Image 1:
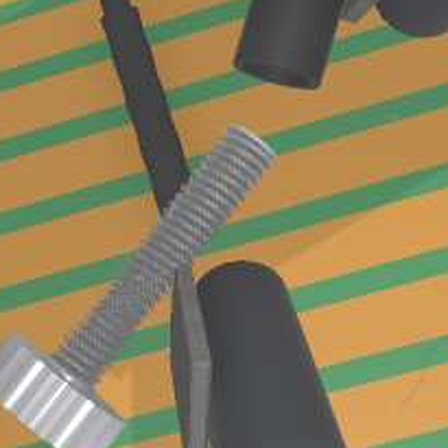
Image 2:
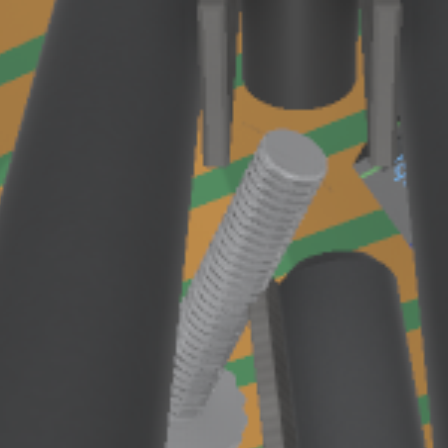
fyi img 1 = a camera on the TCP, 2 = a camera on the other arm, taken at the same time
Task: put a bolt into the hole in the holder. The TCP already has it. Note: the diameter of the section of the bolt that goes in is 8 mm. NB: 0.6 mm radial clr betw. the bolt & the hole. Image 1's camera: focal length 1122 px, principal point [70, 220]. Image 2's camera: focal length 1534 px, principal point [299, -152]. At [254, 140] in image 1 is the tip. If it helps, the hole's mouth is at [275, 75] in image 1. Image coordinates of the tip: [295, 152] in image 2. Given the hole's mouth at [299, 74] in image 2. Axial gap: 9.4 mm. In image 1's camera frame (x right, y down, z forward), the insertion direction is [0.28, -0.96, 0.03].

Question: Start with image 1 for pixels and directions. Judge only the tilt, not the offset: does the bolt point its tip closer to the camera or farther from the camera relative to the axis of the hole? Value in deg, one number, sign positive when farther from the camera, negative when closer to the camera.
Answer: 3
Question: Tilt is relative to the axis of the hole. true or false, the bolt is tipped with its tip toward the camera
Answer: false
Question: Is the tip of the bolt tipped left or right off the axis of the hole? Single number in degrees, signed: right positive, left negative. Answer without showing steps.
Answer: 21
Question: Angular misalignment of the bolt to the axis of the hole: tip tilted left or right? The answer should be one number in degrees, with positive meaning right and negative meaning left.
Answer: 21
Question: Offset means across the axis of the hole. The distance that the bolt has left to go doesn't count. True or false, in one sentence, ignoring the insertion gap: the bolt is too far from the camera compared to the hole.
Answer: False, it is not too far from the camera.
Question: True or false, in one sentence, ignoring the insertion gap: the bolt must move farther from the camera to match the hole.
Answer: True, it must move farther from the camera.
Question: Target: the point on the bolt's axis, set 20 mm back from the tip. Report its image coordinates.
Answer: [160, 260]
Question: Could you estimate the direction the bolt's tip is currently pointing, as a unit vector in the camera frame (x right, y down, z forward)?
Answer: [0.62, -0.79, 0.03]
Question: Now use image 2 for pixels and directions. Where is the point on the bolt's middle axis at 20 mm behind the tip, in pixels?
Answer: [229, 282]
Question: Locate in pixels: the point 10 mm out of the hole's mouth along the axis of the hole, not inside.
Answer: [299, 149]
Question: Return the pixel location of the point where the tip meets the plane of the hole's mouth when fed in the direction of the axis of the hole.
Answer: [295, 82]
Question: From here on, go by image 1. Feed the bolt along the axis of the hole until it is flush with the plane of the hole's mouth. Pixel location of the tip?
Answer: [274, 72]
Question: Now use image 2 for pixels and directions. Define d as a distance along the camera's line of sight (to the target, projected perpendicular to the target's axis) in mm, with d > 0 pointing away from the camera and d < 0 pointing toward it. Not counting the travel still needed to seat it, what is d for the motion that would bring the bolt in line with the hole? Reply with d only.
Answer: 1.3
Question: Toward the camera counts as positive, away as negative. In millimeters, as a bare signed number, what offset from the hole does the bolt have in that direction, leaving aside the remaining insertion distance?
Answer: 1.3
